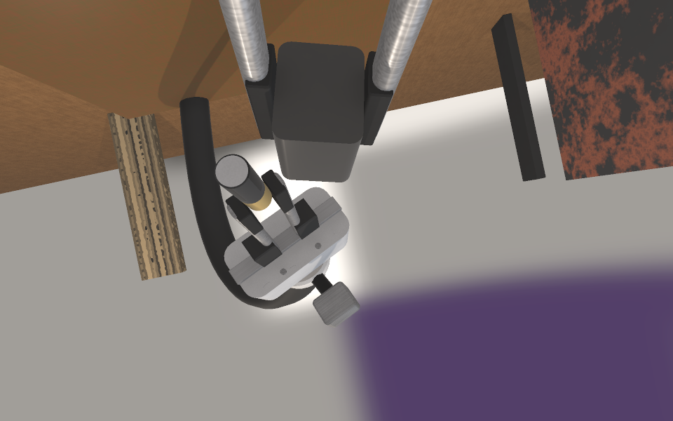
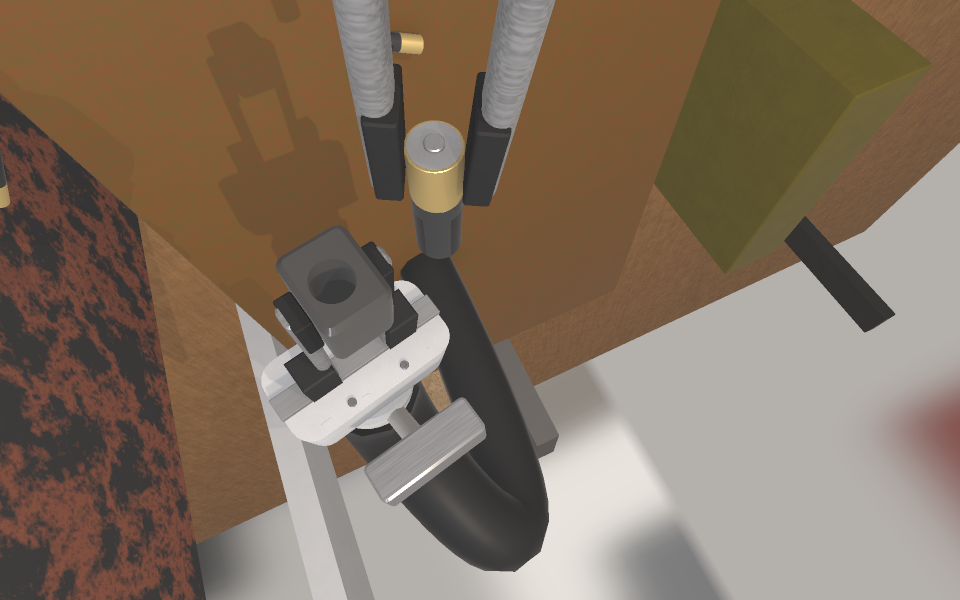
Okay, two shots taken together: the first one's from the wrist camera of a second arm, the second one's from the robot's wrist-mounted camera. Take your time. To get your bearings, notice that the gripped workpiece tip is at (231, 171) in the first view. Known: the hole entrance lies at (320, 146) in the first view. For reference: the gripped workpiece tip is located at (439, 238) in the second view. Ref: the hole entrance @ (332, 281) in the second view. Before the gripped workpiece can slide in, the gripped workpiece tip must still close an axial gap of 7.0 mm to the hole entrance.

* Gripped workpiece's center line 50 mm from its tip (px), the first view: (258, 197)
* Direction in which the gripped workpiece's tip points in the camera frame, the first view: [0.00, -0.18, -0.98]
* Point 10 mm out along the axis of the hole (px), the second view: (328, 269)
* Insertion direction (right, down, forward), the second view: [-0.15, 0.31, 0.94]
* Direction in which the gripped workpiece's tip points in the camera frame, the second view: [-0.05, 0.32, 0.95]
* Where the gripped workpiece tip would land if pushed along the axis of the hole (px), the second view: (437, 247)
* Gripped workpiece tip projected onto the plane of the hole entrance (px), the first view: (227, 164)

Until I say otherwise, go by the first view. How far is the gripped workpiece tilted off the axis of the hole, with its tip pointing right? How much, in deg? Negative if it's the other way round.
-5

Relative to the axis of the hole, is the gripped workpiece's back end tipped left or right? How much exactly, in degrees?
Right, 5 degrees

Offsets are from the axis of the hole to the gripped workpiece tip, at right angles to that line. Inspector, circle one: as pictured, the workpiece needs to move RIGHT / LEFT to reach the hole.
Right

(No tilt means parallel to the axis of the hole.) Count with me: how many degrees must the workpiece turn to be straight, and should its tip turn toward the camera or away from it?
2 degrees, away from the camera.

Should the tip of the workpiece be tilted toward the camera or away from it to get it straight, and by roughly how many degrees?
Away from the camera, 2°

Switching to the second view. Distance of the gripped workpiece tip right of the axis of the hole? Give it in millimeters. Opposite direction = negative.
+34.2

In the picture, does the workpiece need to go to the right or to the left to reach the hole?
It needs to go to the left.
